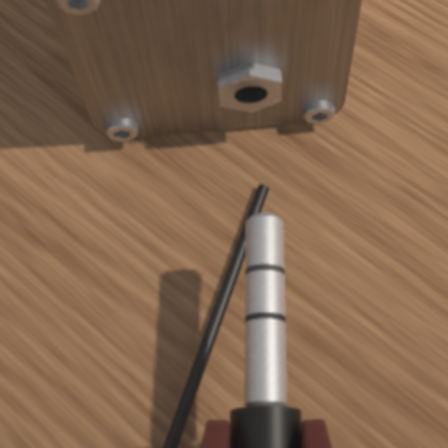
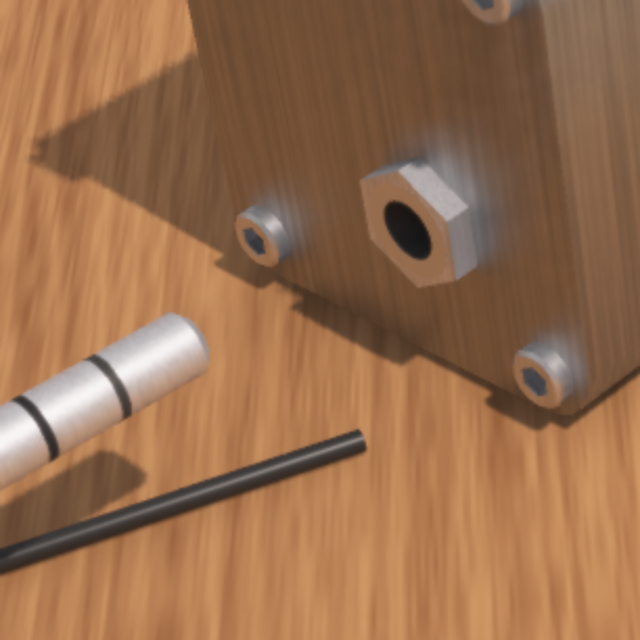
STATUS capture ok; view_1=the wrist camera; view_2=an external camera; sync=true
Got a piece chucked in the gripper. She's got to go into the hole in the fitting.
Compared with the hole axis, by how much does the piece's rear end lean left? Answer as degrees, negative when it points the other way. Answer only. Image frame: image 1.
+5
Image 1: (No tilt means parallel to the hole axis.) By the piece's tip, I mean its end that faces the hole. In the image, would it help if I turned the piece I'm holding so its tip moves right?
No
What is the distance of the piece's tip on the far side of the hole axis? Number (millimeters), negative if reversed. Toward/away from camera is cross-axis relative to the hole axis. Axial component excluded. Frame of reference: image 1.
-3.0
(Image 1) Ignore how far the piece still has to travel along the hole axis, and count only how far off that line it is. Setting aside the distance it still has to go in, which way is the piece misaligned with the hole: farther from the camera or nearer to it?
Nearer
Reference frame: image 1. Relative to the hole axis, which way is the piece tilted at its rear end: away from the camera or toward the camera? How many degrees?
0°
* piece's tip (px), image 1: x=264, y=217
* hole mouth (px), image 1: x=250, y=94
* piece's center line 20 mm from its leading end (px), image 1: x=265, y=340
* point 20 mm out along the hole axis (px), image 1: x=261, y=191
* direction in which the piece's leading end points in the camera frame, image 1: [0.00, -0.84, 0.55]
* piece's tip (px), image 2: x=194, y=338
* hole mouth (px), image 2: x=407, y=230
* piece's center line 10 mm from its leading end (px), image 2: x=100, y=391
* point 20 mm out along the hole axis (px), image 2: x=252, y=331
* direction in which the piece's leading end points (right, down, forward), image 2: [0.69, -0.47, 0.54]
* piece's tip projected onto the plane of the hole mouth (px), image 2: x=403, y=204
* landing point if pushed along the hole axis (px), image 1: x=250, y=86
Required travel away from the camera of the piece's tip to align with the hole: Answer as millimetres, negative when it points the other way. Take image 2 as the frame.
+2.0
